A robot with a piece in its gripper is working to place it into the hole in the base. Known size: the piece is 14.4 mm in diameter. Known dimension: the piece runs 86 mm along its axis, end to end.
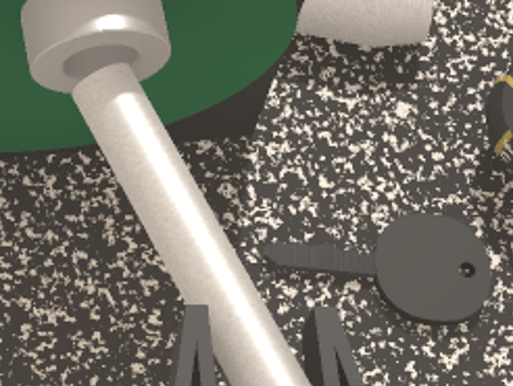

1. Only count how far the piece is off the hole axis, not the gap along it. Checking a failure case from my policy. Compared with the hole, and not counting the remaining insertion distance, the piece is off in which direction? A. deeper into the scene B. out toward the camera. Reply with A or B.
A

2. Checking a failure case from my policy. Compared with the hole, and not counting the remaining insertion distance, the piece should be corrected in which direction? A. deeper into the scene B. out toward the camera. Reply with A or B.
B

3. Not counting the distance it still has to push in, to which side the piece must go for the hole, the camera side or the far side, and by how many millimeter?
To the camera side, 4.3 mm.

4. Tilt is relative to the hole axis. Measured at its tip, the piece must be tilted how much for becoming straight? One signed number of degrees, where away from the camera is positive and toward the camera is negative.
+4.4°

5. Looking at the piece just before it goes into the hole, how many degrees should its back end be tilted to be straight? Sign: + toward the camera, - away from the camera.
+4.4°

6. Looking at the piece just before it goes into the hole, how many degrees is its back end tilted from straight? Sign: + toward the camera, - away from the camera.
-4.4°

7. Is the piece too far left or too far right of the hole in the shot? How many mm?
Left, 0.8 mm

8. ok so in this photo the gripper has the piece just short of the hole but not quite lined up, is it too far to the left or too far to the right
too far to the left

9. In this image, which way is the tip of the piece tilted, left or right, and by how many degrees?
Left, 17.4 degrees

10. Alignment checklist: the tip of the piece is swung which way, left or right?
left

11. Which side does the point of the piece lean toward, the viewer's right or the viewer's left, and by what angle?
The viewer's left, 17.4°
